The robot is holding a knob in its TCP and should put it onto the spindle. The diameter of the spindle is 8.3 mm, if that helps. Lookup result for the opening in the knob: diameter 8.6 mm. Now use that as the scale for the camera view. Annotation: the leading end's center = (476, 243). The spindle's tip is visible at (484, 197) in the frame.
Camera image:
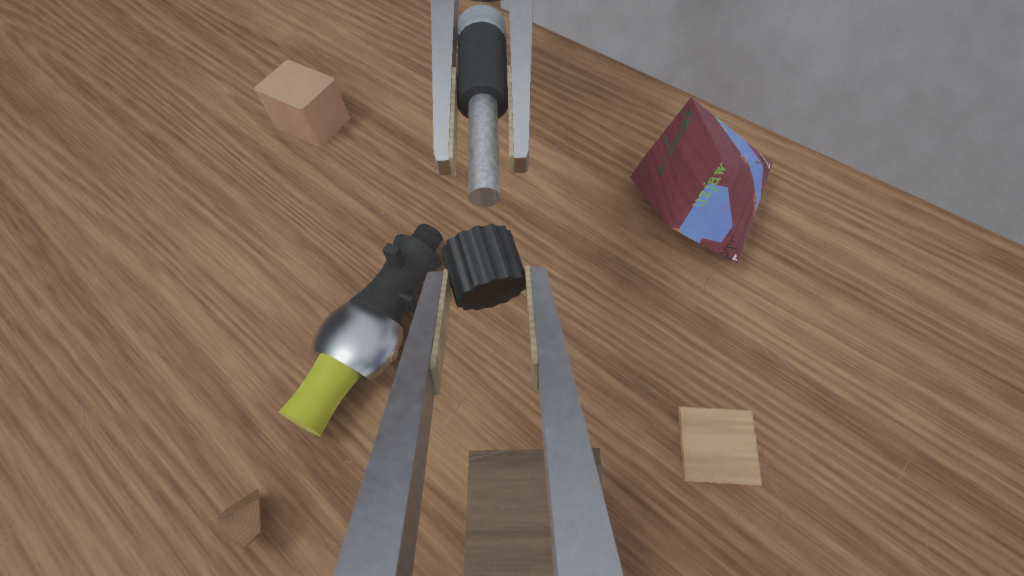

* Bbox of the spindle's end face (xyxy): [468, 187, 500, 207]
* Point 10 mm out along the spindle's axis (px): (484, 229)
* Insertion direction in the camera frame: [-0.04, -0.86, 0.50]
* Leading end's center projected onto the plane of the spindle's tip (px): (476, 198)
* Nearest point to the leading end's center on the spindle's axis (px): (485, 243)
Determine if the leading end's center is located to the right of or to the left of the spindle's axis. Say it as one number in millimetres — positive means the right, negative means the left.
-2.2
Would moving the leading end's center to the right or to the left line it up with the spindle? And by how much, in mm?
Right, 2.2 mm
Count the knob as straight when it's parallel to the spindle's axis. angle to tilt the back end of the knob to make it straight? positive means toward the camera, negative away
+7.3°
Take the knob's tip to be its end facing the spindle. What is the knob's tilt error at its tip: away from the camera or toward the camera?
The tip is off by 7.3° toward the camera.
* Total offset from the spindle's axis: 2.2 mm
